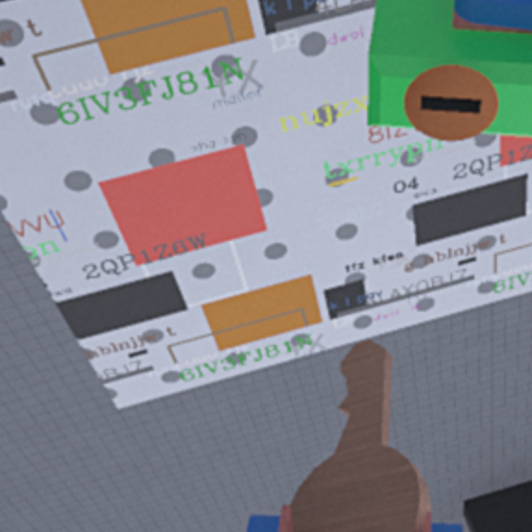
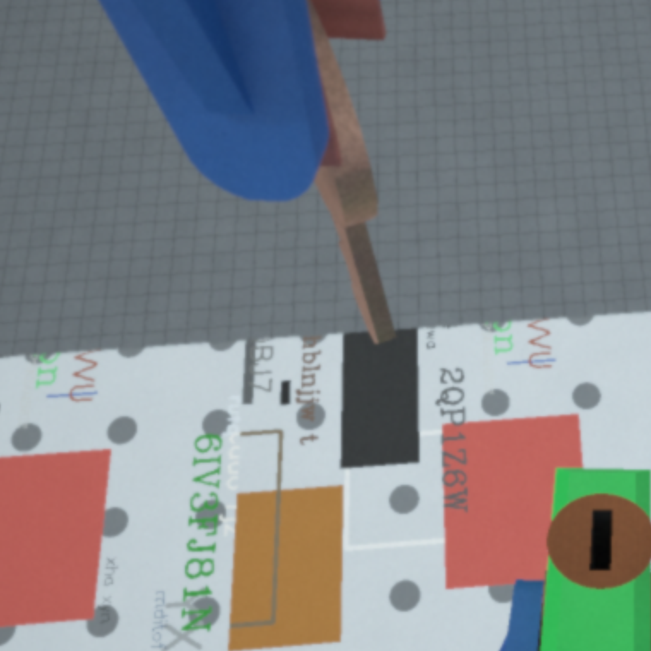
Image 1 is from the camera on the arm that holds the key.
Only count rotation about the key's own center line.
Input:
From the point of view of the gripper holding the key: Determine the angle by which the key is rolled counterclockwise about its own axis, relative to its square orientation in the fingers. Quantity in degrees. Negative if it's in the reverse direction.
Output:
30
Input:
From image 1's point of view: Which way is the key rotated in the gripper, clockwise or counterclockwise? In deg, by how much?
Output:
counterclockwise, 30°
